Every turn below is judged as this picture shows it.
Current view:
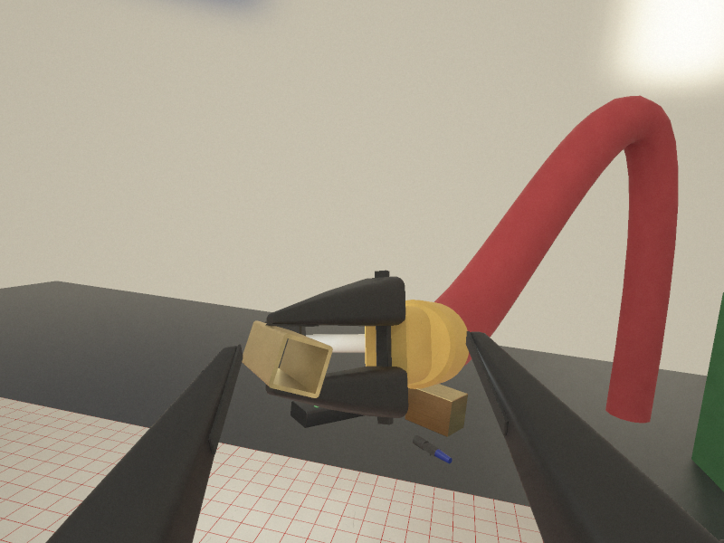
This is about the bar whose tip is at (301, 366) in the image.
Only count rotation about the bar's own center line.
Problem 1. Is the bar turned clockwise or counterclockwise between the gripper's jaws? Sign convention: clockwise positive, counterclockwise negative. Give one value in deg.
16.2
